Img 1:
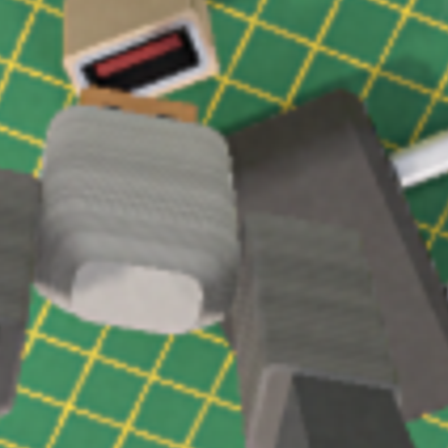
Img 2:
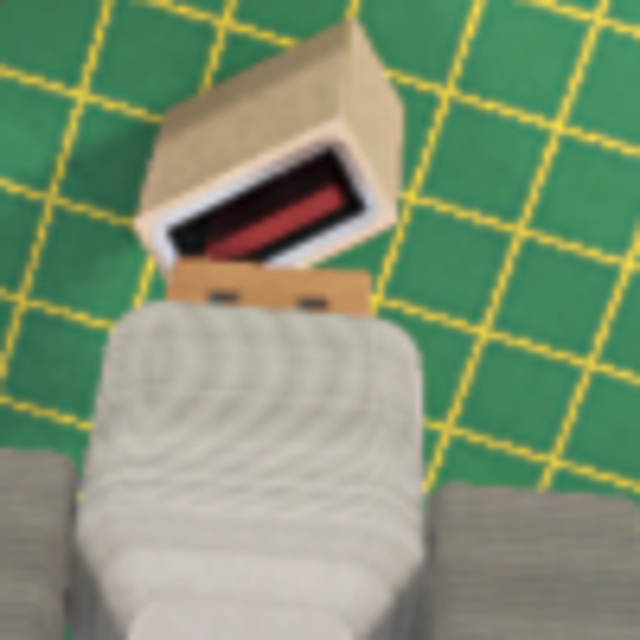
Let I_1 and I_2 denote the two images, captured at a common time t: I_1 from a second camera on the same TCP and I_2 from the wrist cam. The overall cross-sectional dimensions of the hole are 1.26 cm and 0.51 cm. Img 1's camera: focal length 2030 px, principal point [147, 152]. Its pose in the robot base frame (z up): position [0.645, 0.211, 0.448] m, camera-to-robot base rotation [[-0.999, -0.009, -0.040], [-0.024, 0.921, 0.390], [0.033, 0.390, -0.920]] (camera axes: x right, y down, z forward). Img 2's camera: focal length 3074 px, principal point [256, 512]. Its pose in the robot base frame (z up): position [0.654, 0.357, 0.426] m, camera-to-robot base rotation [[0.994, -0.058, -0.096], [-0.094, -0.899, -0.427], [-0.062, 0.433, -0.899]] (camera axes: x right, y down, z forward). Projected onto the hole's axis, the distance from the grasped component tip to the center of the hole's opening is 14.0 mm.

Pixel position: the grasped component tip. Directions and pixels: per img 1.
[135, 114]
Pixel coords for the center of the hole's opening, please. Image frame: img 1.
[141, 65]
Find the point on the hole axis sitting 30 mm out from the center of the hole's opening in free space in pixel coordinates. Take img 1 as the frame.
[150, 174]
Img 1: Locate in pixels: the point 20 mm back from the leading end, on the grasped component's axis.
[135, 188]
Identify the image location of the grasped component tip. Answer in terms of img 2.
[268, 298]
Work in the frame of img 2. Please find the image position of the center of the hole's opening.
[265, 220]
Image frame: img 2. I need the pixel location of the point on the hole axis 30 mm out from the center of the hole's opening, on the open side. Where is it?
[233, 407]
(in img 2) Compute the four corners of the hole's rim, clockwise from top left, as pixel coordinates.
[161, 229], [333, 144], [370, 212], [199, 295]
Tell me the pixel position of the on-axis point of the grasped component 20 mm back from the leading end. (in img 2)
[257, 441]
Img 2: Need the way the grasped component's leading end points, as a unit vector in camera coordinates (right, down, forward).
[0.03, -0.45, 0.89]
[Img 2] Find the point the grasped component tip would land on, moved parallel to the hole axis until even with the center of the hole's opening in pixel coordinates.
[281, 217]
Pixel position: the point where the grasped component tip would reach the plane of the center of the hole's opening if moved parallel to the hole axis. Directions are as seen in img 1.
[131, 66]
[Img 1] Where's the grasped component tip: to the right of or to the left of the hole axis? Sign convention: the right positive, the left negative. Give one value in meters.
-0.0011
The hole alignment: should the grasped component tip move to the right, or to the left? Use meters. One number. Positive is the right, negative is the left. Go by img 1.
0.0011
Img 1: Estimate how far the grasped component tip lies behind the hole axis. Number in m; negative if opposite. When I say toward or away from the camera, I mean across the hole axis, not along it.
0.0001
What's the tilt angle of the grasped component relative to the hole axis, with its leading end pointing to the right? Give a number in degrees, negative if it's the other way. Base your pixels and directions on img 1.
1.3
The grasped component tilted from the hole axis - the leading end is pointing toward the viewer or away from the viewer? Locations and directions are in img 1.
away
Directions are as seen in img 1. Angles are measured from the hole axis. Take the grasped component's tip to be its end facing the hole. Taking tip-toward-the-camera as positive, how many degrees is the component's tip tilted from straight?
-1.6 degrees
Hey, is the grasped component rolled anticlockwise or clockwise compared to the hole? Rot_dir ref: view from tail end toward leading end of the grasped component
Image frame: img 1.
clockwise
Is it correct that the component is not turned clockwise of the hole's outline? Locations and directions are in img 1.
No
